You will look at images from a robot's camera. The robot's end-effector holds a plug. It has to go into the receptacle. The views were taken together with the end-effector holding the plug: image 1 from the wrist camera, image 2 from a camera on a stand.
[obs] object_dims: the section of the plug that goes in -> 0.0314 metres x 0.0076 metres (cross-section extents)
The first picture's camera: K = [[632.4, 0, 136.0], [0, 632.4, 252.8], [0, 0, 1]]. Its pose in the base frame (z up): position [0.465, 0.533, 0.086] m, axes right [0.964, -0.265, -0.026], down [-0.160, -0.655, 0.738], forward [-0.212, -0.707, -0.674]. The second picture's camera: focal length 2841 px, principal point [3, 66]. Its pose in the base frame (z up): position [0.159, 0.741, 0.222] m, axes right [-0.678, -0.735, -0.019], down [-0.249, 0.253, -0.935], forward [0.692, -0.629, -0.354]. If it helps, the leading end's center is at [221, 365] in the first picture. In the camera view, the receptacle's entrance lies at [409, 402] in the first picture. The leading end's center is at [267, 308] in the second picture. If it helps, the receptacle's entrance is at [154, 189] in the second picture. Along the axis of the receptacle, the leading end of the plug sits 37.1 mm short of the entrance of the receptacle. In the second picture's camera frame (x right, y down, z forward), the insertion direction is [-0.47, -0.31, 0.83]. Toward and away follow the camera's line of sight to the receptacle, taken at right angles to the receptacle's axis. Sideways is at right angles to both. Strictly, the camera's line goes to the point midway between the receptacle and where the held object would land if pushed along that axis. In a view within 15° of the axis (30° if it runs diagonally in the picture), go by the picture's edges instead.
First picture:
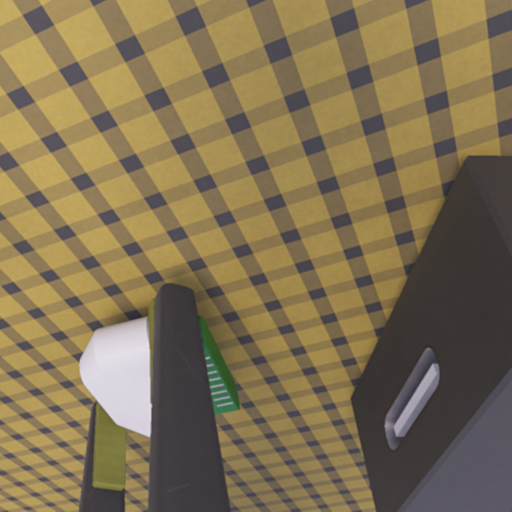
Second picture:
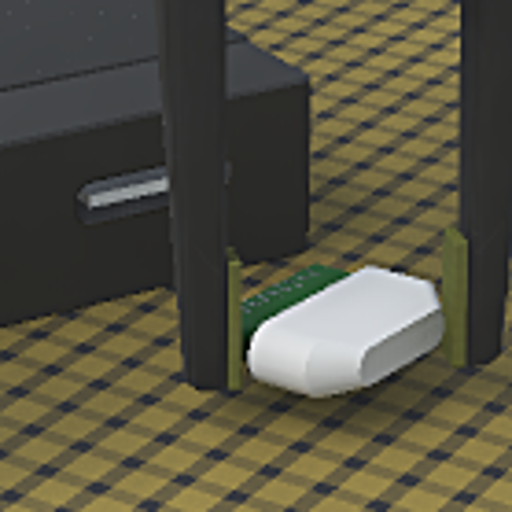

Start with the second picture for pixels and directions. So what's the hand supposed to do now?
Tilt the plug's tail end 15° toward the bottom of the picture and 13° toward the viewer, pivoting on its leading end. Shift the plug 6.0 mm toward the top of the picture and 5.5 mm toward the viewer. Then guide it straight in.
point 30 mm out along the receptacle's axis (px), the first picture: [259, 399]
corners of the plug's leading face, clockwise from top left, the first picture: [199, 308], [236, 386], [241, 415], [203, 339]
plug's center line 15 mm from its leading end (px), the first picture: [155, 380]
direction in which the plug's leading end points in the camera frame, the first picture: [0.94, -0.26, -0.23]
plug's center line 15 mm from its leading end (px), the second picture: [339, 329]
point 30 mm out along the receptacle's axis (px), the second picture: [244, 249]
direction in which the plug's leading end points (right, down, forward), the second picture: [-0.74, -0.17, 0.65]
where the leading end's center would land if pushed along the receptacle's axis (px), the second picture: [155, 230]
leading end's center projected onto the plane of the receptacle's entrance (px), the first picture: [398, 368]

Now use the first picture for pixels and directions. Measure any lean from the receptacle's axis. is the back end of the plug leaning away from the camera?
yes

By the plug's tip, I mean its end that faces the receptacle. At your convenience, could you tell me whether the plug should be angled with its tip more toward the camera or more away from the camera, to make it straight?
Away
